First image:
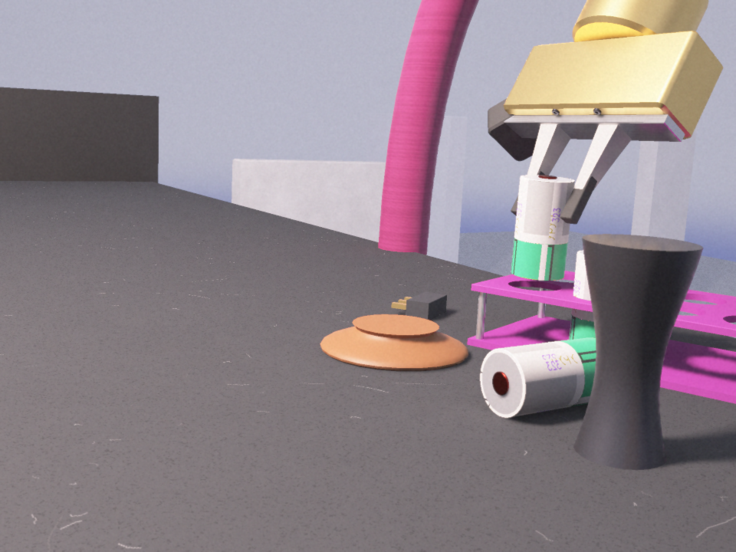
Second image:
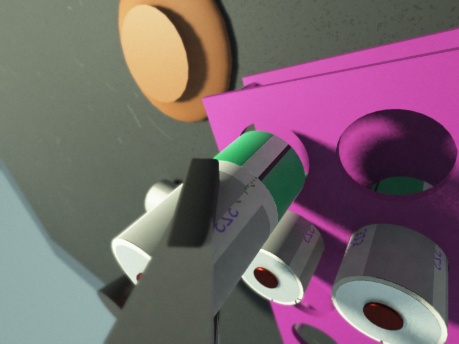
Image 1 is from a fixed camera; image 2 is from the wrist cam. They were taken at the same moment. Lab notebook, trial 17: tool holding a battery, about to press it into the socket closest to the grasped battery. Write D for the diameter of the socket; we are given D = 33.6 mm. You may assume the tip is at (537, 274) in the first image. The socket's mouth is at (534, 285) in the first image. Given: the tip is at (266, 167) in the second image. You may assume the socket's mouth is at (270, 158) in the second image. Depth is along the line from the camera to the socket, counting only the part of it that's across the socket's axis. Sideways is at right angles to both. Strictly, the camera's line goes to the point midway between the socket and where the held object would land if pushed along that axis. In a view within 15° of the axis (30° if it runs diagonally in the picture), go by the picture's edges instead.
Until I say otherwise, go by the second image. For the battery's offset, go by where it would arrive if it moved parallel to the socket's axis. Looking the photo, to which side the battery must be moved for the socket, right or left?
Left
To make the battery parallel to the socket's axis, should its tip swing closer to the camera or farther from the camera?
Farther
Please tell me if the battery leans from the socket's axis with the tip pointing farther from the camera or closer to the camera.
Closer
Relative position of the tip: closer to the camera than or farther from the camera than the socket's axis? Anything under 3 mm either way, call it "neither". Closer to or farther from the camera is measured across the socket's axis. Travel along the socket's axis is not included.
neither
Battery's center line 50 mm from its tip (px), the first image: (545, 196)
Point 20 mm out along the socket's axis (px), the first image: (537, 254)
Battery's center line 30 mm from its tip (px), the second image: (223, 213)
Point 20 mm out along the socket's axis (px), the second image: (246, 183)
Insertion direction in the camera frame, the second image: [0.55, -0.50, 0.67]
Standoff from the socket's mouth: 7 mm
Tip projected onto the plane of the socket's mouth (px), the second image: (273, 159)
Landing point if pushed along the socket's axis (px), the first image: (536, 285)
